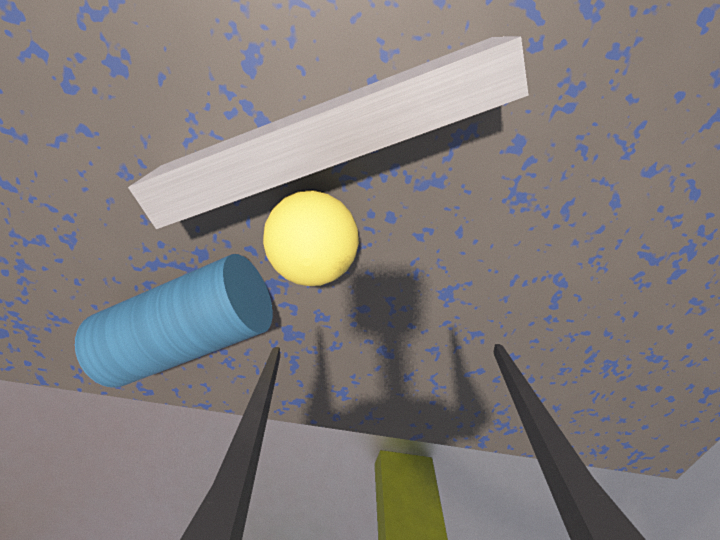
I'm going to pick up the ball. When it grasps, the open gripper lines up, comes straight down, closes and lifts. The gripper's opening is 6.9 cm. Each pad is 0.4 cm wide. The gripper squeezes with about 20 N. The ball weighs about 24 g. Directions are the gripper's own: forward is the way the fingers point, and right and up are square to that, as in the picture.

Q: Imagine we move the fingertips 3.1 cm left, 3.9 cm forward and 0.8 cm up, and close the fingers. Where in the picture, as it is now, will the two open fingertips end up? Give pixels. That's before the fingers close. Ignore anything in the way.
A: [216, 268] and [390, 266]

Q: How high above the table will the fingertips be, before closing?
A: 4.7 cm

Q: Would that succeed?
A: No.
